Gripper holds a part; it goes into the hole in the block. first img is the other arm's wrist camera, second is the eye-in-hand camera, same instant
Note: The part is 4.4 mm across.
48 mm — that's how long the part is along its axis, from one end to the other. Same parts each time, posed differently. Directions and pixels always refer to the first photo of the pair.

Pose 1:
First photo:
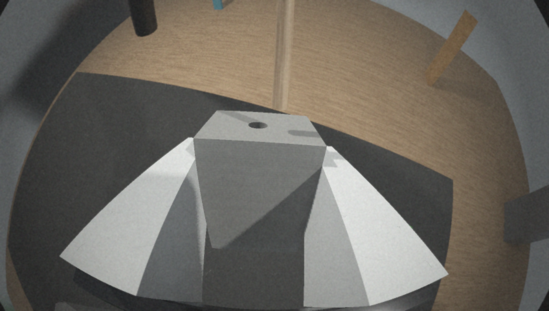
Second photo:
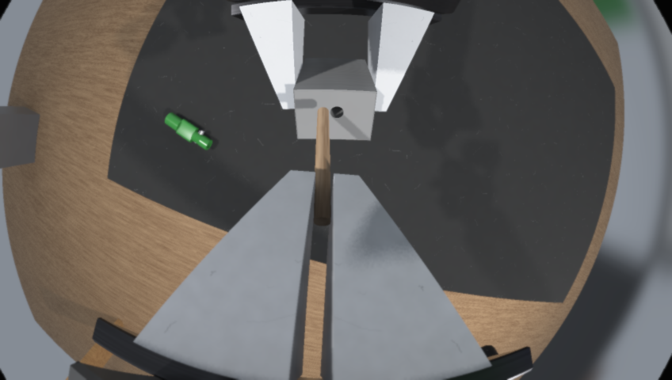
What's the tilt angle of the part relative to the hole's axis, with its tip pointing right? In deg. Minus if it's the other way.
+2.2

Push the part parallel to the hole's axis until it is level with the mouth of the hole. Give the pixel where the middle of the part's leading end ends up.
[277, 131]

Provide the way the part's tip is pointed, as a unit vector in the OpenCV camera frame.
[-0.05, 0.90, 0.43]

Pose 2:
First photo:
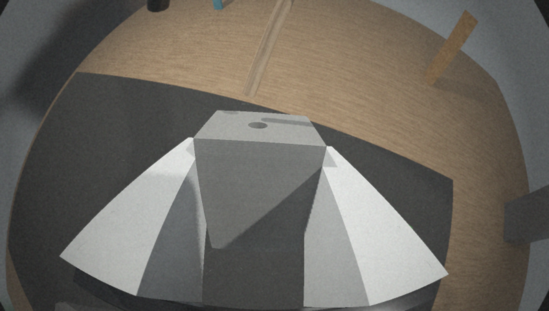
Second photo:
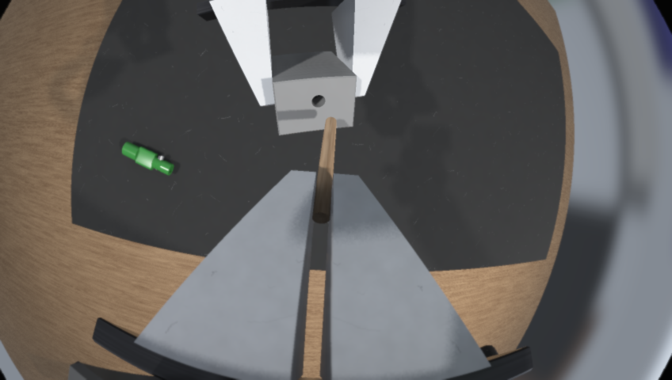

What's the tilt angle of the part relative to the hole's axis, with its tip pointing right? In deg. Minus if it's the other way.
-15.9

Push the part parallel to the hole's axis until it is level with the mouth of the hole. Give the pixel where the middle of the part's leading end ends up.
[247, 118]

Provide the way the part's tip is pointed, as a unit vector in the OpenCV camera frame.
[-0.36, 0.80, 0.48]

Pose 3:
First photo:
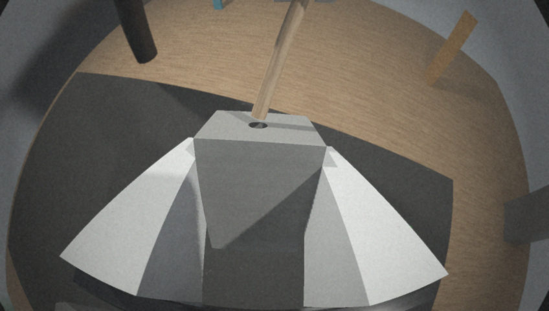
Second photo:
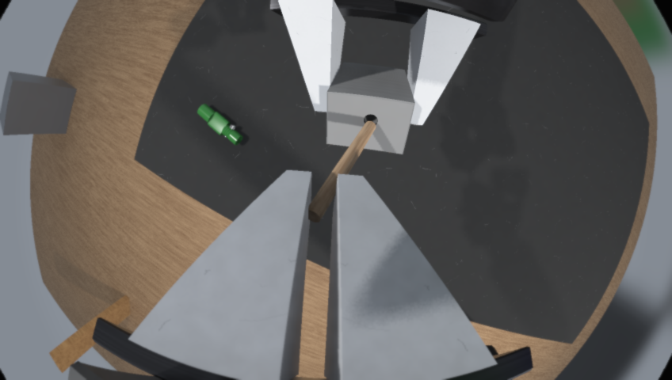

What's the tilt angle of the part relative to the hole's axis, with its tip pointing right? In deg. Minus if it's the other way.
-13.9

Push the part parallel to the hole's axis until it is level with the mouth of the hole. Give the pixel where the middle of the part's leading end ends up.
[257, 123]

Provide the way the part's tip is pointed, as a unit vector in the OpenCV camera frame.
[-0.32, 0.83, 0.46]
